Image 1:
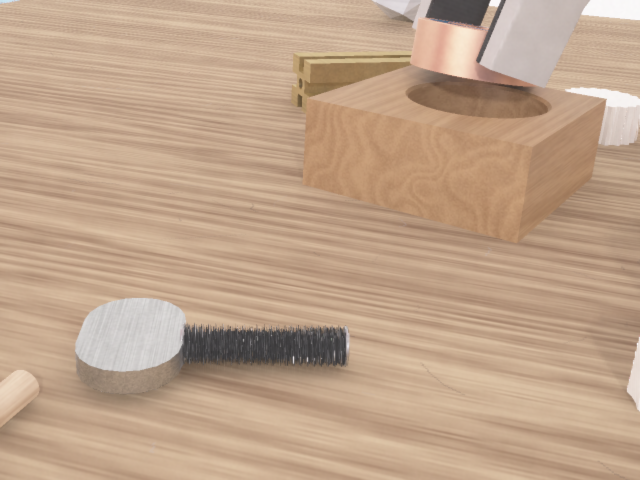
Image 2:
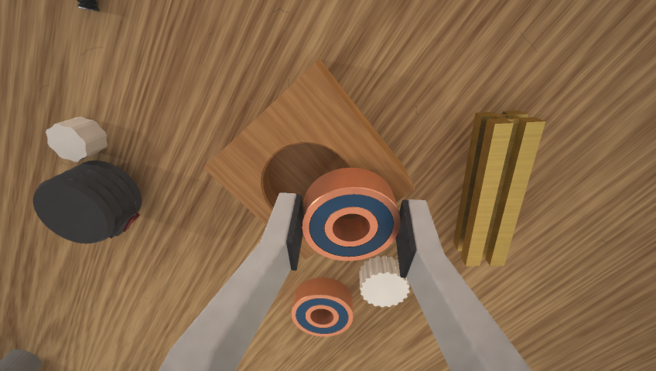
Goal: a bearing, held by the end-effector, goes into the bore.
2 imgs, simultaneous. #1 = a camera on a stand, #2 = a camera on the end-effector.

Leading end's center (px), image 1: (473,73)
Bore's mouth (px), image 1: (477,98)
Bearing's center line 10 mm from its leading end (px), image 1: (479,42)
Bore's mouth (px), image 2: (308,187)
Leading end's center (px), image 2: (348,206)
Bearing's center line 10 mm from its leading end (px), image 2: (350,221)
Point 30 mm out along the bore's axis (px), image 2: (298,226)
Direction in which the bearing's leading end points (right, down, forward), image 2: [-0.02, -0.57, 0.82]
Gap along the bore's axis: 3 mm
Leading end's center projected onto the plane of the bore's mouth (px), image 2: (348,202)
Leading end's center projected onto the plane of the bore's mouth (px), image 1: (471,83)
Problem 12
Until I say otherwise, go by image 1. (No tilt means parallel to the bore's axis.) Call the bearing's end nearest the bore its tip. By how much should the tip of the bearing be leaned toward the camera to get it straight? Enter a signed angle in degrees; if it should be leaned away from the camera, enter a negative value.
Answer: -7°
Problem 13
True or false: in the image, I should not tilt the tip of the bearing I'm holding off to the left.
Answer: True
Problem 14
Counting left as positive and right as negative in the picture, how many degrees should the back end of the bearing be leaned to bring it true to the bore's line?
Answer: 4°
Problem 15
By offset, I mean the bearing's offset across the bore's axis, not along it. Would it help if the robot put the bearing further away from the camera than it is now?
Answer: No
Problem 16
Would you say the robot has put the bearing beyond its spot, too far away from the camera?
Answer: Yes
